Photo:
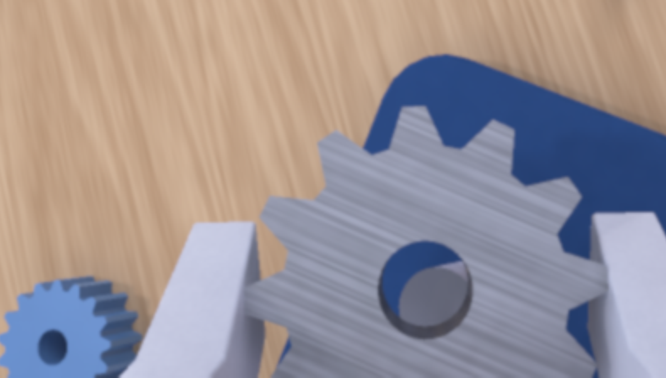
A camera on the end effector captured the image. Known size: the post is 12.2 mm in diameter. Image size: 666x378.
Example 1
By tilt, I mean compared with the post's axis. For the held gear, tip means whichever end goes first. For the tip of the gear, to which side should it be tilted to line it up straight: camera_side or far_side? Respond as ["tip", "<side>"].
["tip", "camera_side"]
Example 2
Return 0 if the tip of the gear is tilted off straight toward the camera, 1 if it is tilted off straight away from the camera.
1
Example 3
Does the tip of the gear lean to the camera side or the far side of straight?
It leans to the far side, by 16°.
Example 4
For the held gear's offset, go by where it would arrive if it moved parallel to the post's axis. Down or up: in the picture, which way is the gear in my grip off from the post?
up
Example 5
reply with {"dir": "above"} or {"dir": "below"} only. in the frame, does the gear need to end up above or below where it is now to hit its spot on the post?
{"dir": "below"}
